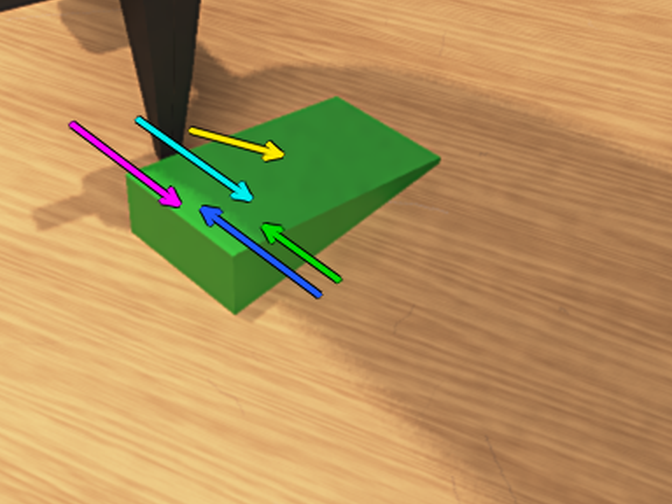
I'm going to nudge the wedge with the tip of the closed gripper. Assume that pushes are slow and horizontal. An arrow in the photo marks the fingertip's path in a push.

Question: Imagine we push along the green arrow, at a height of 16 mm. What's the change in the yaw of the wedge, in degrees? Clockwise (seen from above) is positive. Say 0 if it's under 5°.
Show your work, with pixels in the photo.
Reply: The push goes from (338, 279) to (264, 226).
In the photo, it goes mostly left.
The center of mass is at (263, 196). Projected to the push's height, it's at (263, 182).
The push's line passes below the center of mass.
Pushing left, below the center of mass, turns it clockwise.
Answer: 11
